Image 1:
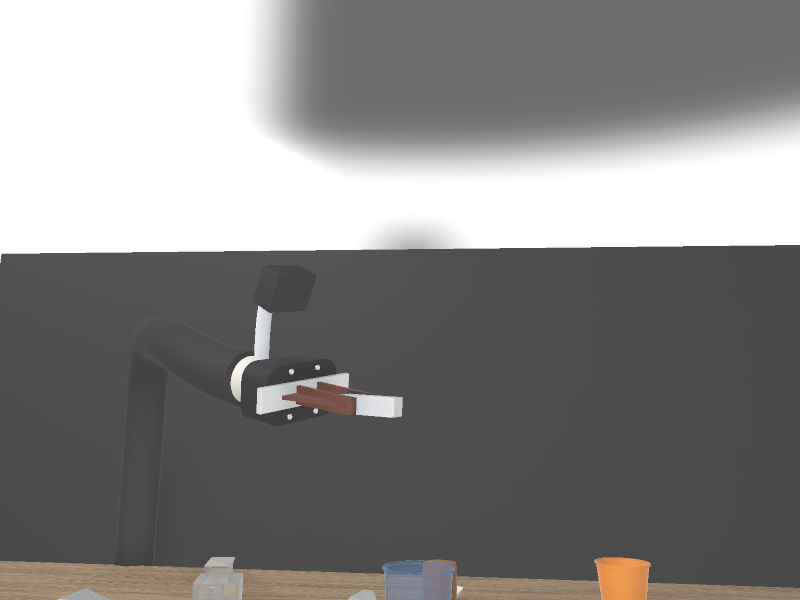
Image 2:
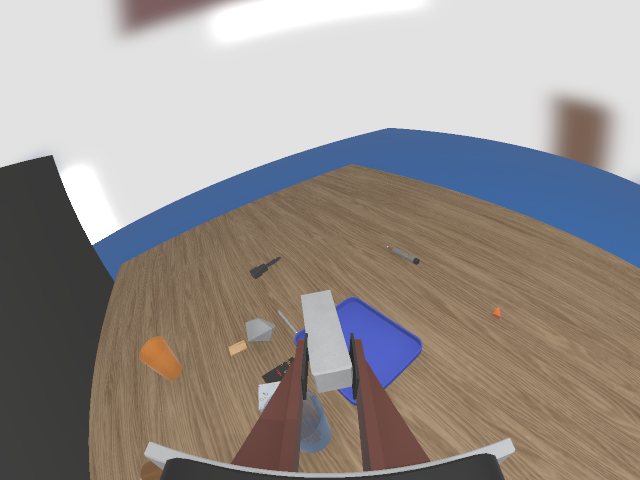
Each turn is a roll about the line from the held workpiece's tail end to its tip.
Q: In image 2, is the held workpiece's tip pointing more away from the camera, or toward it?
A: Away
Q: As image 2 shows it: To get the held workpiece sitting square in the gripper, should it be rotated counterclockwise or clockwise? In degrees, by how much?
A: Clockwise, 7°
